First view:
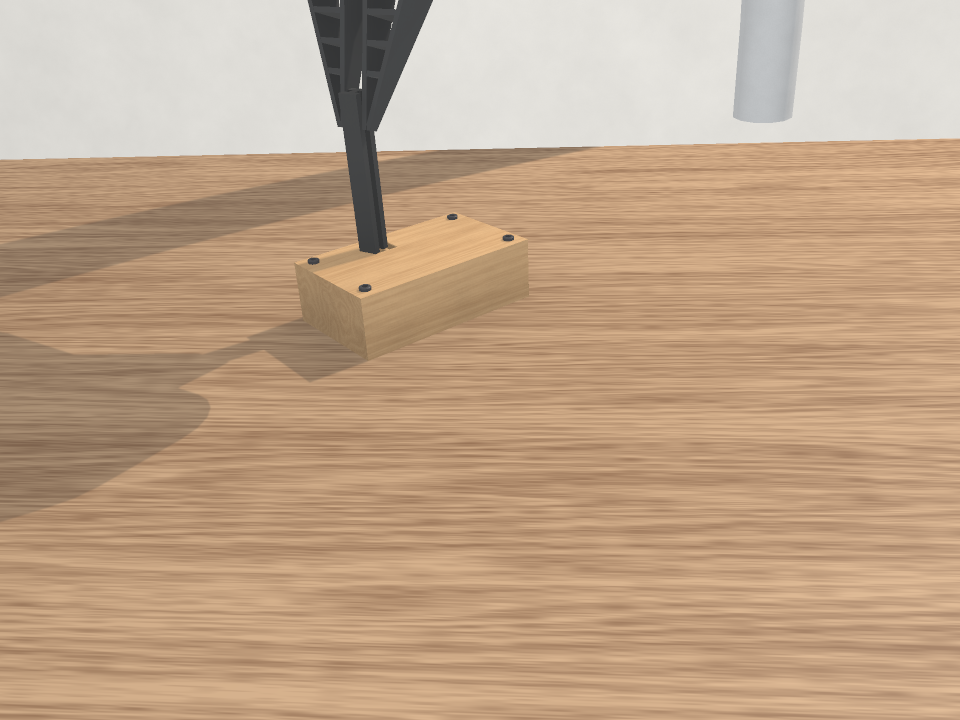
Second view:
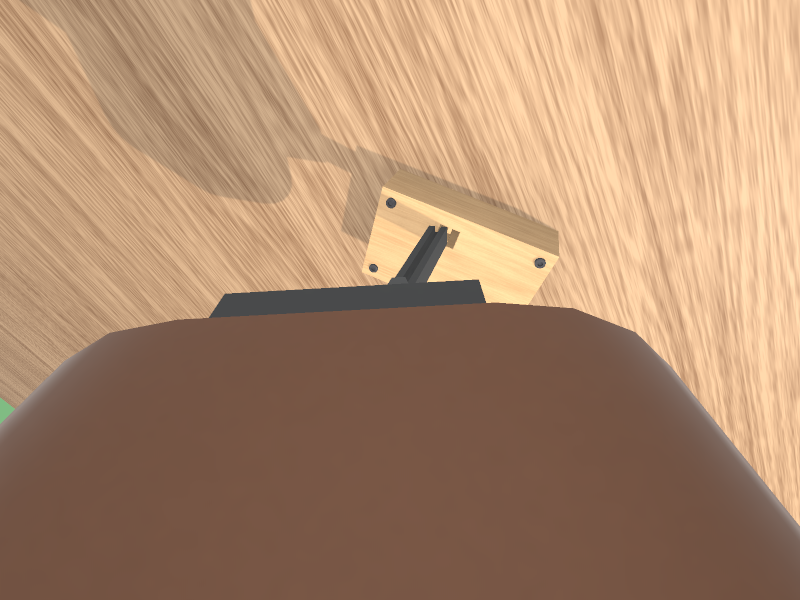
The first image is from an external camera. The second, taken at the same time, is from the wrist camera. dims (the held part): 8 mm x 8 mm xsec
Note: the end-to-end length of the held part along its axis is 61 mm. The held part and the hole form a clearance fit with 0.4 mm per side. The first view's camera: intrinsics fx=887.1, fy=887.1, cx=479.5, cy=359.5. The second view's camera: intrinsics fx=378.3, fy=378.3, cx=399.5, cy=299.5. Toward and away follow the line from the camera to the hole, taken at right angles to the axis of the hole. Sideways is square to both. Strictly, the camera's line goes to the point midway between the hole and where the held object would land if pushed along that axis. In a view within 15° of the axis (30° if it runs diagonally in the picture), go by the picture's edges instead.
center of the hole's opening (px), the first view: [381, 246]
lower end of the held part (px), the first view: [373, 248]
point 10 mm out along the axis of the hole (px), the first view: [378, 222]
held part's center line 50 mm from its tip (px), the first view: [357, 123]
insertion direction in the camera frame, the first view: [0.05, 0.88, 0.48]
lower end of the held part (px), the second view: [438, 234]
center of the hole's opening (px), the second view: [446, 237]
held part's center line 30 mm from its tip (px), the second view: [417, 269]
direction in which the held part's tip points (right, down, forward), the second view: [0.33, -0.56, 0.76]
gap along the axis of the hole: 0.0003 m
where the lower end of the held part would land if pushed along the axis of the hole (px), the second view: [438, 234]
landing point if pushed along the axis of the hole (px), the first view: [373, 249]
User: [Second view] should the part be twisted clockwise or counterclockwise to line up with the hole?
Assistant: clockwise
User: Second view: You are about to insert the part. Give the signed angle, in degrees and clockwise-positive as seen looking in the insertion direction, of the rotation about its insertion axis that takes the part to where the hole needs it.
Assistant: +19°
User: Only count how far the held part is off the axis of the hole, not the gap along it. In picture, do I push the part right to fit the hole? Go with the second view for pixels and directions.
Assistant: Yes
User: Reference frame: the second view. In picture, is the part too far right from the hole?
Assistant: No
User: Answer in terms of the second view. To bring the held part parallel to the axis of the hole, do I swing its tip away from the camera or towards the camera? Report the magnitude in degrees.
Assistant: away, 1°
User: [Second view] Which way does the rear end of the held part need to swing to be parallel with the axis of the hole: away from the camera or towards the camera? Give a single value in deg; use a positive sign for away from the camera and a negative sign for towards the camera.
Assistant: -1
